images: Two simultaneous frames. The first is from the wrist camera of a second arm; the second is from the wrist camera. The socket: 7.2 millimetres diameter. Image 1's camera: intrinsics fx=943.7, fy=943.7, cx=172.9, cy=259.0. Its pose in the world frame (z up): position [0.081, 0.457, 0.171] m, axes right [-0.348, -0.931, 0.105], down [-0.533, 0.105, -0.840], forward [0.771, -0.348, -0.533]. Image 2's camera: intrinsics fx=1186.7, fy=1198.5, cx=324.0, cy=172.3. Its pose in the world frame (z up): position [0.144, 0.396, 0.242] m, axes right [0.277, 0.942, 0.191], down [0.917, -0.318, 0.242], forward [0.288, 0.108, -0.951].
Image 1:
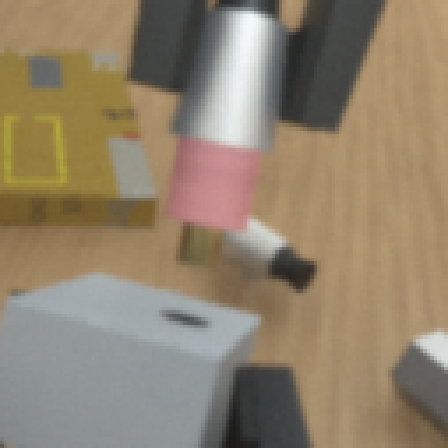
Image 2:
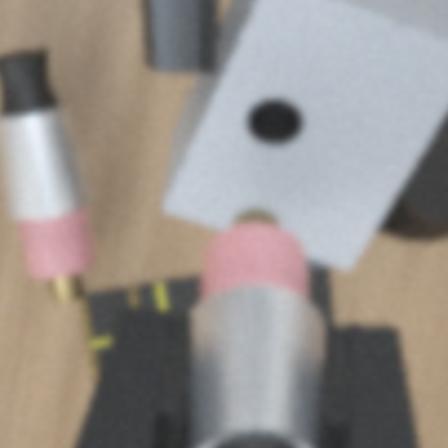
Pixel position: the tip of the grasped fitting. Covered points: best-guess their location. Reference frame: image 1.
(196, 264)

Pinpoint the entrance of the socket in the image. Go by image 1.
(185, 318)

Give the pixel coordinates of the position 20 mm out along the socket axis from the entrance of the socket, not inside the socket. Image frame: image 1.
(217, 185)

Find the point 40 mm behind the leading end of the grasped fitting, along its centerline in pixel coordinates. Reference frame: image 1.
(246, 11)

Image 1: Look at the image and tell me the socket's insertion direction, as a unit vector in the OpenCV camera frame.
[-0.23, 0.97, 0.12]

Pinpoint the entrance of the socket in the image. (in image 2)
(274, 122)

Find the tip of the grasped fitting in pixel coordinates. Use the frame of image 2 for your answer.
(255, 225)

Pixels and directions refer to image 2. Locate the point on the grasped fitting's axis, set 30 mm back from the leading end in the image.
(254, 404)

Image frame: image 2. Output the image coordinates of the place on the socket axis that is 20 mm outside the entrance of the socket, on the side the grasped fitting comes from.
(270, 221)

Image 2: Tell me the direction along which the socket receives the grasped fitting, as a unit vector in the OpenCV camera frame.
[-0.01, -0.62, 0.79]

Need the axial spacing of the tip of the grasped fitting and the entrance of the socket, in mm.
6.6 mm

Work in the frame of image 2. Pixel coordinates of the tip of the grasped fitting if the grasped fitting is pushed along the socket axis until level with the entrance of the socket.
(257, 194)

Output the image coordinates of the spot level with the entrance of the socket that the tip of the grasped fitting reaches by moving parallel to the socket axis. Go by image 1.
(186, 304)

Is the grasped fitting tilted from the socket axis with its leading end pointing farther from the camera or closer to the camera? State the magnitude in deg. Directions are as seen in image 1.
closer, 1 deg

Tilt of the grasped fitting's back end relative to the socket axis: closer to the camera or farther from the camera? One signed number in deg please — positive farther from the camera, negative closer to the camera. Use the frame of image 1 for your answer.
1

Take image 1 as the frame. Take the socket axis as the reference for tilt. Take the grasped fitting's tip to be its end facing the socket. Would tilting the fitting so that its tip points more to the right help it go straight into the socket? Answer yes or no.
no

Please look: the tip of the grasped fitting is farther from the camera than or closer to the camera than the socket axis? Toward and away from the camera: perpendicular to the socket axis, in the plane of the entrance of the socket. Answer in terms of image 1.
farther

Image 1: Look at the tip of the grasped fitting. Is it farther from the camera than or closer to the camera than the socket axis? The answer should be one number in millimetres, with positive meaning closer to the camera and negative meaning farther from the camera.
-12.4
